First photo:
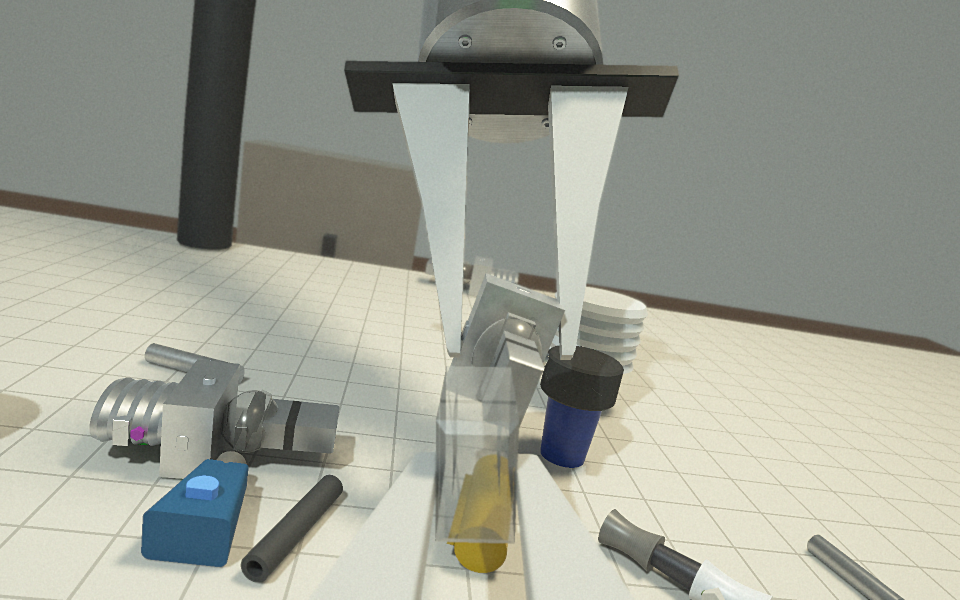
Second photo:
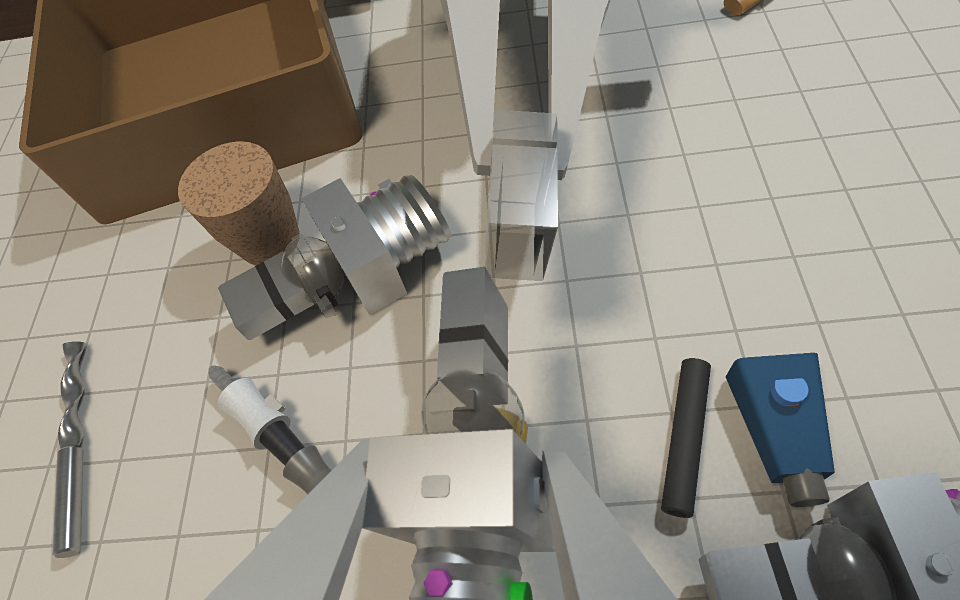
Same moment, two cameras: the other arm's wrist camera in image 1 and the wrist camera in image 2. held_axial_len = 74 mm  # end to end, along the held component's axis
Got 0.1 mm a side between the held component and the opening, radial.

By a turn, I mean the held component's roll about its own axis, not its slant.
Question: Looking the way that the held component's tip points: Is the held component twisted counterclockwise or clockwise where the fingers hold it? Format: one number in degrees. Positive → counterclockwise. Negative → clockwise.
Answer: 19

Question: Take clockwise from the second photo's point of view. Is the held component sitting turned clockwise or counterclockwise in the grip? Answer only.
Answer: Counterclockwise

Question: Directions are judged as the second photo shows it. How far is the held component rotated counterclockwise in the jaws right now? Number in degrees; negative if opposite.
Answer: 19

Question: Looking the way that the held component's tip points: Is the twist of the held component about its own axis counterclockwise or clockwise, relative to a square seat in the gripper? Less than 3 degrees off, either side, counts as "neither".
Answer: Counterclockwise
